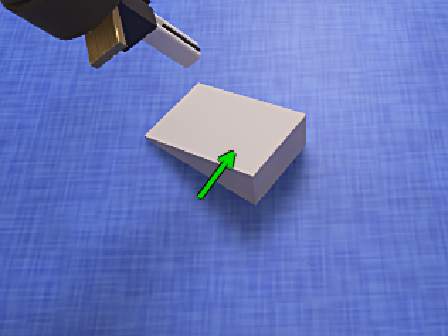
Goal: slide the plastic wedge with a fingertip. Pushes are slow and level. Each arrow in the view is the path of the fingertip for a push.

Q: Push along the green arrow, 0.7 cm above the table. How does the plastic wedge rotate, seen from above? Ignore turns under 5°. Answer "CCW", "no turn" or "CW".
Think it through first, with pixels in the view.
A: The push goes from (200, 196) to (232, 153).
In the view, it goes mostly up.
The center of mass is at (239, 140).
The push's line passes through the center of mass.
Pushing up, through the center of mass, slides it with almost no turn.
Answer: no turn
